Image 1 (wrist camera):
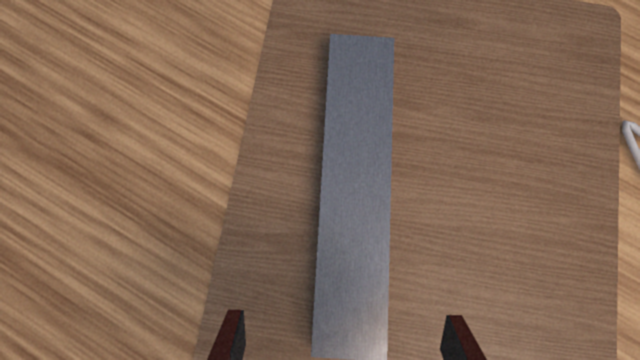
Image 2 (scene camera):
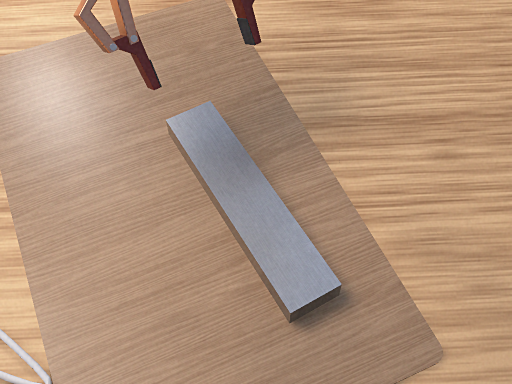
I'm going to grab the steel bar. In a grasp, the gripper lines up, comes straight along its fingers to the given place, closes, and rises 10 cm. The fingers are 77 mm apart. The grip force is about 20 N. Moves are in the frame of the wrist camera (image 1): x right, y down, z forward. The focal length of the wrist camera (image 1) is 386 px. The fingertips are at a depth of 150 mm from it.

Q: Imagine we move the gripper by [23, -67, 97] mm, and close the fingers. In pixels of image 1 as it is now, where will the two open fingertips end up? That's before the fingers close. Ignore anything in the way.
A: [310, 164] and [430, 167]

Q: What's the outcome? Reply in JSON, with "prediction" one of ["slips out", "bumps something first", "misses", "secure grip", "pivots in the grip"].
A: {"prediction": "secure grip"}

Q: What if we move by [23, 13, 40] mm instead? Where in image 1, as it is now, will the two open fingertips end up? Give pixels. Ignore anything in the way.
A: [307, 322] and [463, 326]
